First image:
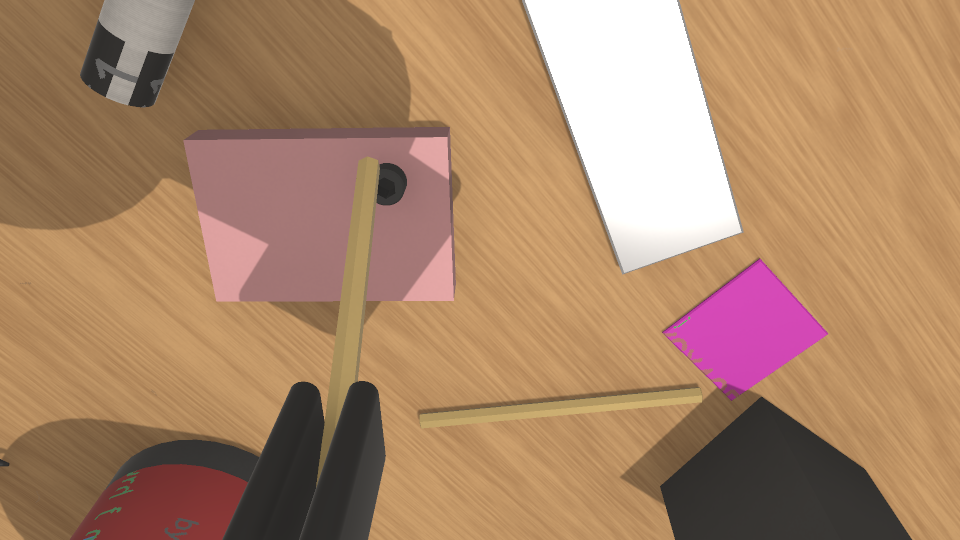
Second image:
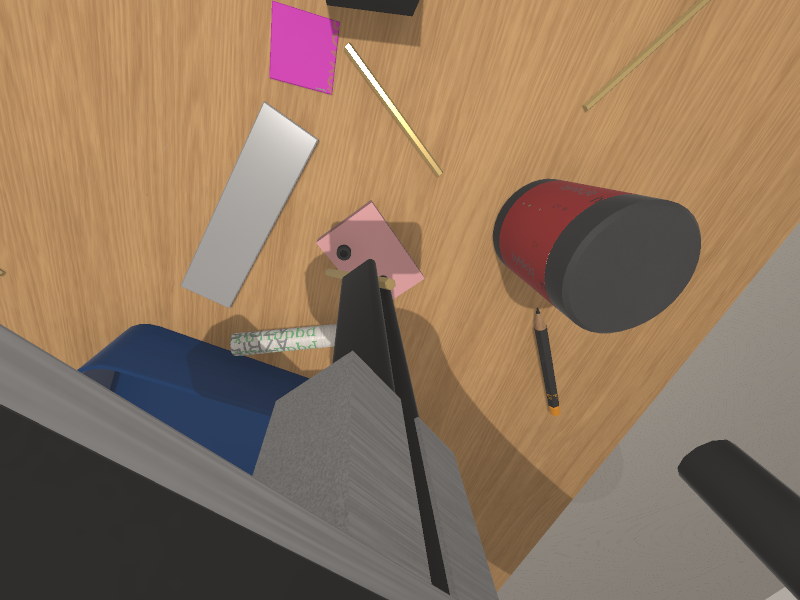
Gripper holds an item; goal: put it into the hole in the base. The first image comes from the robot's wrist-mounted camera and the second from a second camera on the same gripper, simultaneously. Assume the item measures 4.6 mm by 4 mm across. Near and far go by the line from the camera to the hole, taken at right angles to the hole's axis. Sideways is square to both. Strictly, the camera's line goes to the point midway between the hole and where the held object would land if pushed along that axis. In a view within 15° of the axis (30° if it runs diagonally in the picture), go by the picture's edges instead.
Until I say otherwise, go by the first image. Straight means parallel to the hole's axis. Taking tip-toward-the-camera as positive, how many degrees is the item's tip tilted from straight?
24 degrees
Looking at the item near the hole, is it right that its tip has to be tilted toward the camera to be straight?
No
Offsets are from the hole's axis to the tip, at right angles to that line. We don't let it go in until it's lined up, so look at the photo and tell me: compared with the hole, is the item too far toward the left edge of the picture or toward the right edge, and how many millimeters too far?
Toward the left edge, 5 mm
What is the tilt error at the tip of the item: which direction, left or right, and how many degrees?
Left, 14°
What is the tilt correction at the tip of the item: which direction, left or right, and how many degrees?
Right, 14°
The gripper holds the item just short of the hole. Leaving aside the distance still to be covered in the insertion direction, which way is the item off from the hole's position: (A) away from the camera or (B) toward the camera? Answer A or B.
B
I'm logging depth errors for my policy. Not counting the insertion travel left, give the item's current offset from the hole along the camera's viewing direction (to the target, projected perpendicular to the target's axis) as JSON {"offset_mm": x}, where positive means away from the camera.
{"offset_mm": -9}
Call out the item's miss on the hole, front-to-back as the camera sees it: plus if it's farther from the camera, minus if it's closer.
-9 mm
